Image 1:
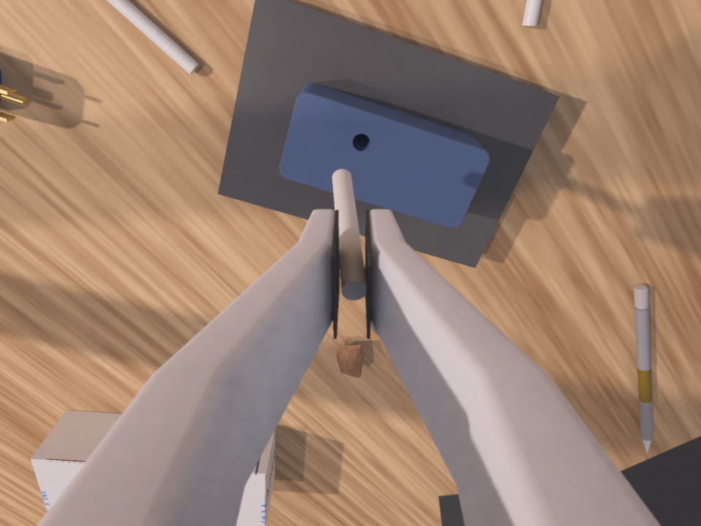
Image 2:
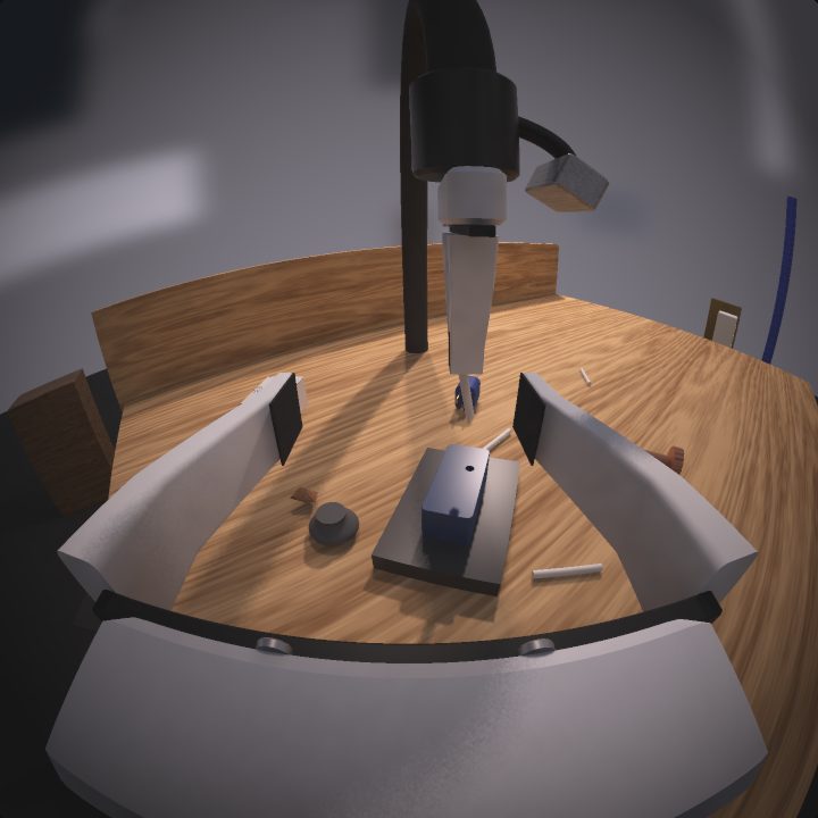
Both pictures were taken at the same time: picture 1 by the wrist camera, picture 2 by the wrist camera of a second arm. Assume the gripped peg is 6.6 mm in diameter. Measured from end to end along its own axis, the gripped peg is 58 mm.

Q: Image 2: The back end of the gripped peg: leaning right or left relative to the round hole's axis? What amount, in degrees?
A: left, 10 degrees
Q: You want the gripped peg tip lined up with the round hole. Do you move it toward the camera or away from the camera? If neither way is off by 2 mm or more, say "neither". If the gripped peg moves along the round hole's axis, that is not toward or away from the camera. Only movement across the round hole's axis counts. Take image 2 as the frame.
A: toward
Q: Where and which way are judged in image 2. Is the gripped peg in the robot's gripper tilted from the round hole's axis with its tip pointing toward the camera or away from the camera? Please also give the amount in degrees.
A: away, 6 degrees
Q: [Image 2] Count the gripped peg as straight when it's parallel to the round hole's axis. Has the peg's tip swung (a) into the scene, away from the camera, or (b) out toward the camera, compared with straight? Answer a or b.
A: a
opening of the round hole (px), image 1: [361, 142]
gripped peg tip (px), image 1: [341, 177]
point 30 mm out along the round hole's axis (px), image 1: [362, 162]
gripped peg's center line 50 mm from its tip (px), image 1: [352, 270]
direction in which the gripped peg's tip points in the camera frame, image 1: [-0.08, -0.62, 0.78]
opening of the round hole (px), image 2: [469, 468]
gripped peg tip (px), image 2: [470, 417]
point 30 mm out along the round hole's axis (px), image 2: [472, 438]
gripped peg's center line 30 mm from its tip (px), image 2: [464, 384]
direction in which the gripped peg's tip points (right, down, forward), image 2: [0.23, 0.81, 0.54]
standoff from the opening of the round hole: 44.3 mm
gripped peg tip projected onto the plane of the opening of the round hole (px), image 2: [467, 463]
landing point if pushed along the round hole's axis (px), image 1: [344, 145]
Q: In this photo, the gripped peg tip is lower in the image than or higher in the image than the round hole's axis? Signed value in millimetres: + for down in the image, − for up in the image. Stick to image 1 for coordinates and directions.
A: 1.4
